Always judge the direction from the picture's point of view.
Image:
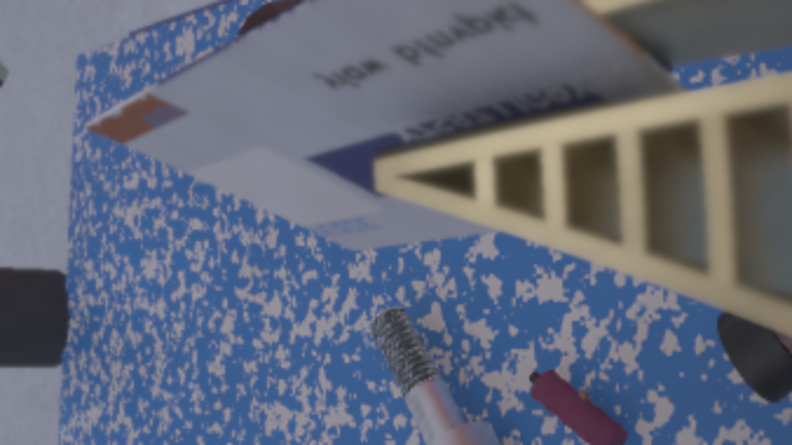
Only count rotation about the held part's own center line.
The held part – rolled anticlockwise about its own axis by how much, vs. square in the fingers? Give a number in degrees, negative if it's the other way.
-19
